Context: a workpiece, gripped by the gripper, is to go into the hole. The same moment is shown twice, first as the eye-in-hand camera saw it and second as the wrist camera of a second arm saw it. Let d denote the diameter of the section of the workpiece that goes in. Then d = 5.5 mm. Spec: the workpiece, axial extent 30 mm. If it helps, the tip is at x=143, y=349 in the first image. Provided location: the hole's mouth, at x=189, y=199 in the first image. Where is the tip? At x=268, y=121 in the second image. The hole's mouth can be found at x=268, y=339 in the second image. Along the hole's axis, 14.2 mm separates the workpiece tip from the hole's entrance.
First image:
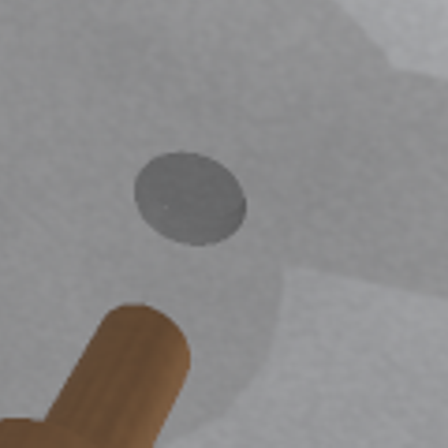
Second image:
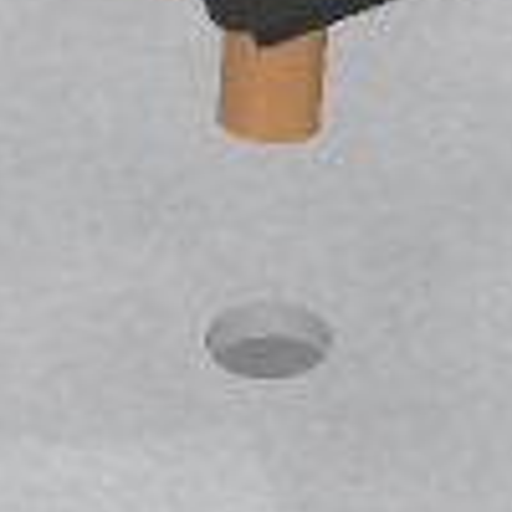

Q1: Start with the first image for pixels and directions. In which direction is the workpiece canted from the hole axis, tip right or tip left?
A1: Right
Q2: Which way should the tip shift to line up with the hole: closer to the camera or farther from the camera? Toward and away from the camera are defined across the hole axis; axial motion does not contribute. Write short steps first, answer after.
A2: The first image: tip at x=143, y=349, hole at x=189, y=199
The second image: tip at x=268, y=121, hole at x=268, y=339
Let g be the gap along the axis, d the offset away from the first image's camera, and s the offset to the right in the first image
s ≈ -0.8 mm
In the first image it looks 8.5 mm out along the axis: 0.63 g + 0.77 d = 8.5
In the second image it looks 11.6 mm out along the axis: 0.78 g - 0.1 d - 0.62 s = 11.6
Solving: g = 14.2 mm, d = -0.6 mm
Final answer: Farther
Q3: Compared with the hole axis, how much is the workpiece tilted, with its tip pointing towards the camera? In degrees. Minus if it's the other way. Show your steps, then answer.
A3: If it were straight, the workpiece would be seen about 44° from end-on
It's seen about 36° from end-on
Its back end leans 44 - 36 = 8° closer to the camera, so its tip points farther from the camera
Final answer: -8
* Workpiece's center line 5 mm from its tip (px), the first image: x=116, y=400
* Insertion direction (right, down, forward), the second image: [-0.05, 0.66, 0.75]
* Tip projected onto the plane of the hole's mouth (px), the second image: x=277, y=329
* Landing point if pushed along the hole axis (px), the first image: x=178, y=187
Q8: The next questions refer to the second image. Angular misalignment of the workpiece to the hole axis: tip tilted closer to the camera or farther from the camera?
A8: Closer
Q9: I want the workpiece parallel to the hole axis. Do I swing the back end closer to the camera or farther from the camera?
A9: Closer
